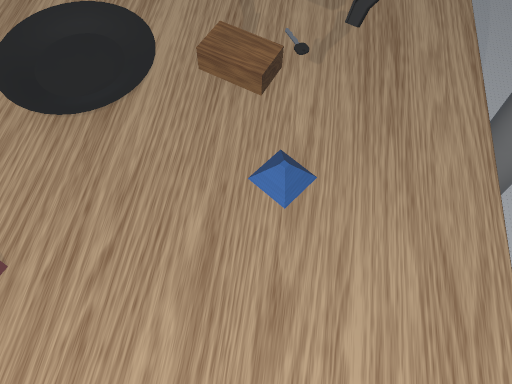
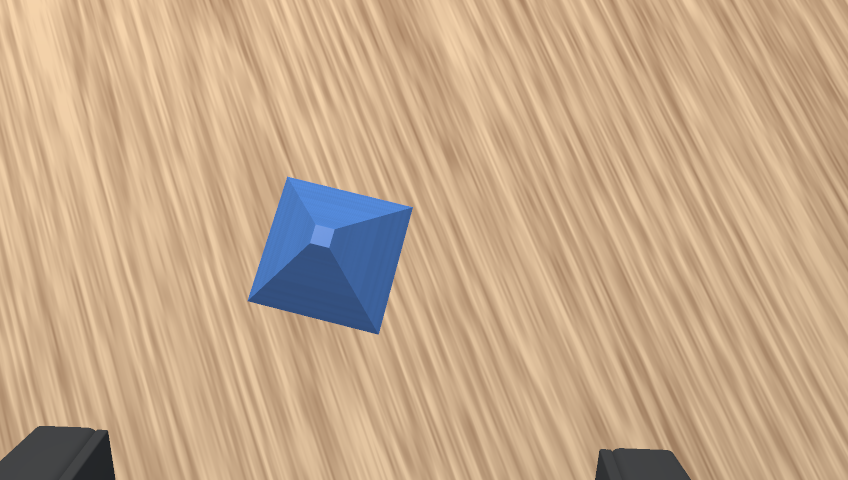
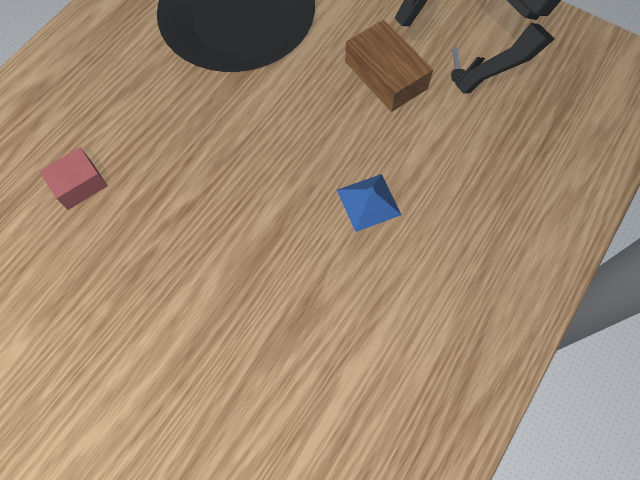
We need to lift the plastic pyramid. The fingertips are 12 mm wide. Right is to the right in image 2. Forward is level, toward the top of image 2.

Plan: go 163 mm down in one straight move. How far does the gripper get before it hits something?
About 144 mm
